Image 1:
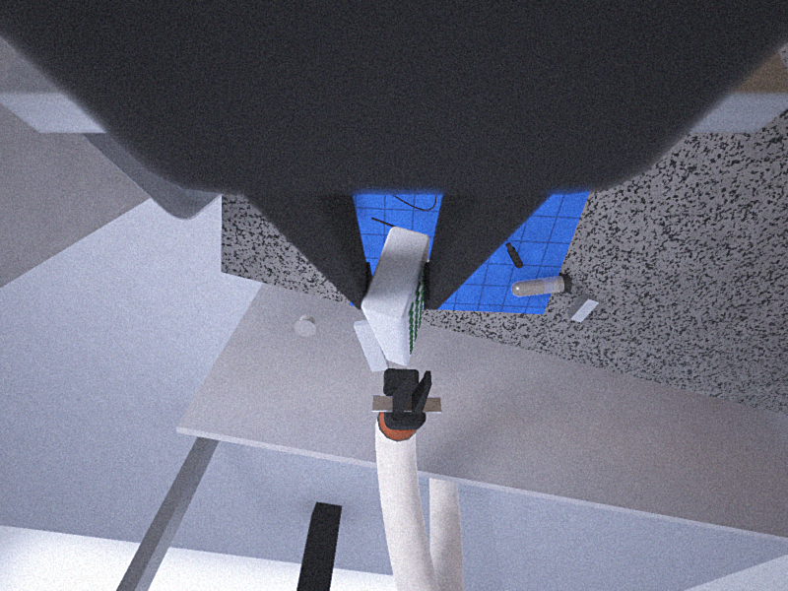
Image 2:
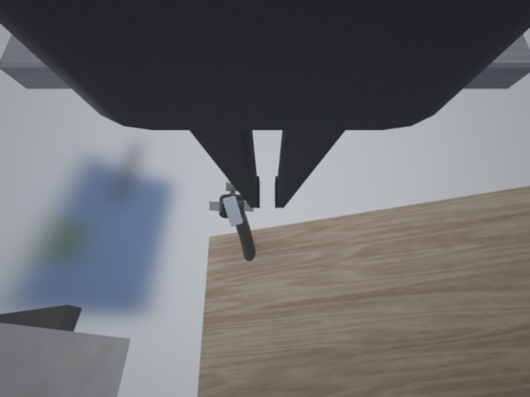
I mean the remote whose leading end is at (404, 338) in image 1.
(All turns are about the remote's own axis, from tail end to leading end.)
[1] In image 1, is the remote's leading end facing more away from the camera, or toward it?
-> Away

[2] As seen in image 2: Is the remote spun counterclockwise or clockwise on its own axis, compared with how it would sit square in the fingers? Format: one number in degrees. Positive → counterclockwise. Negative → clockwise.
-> 18
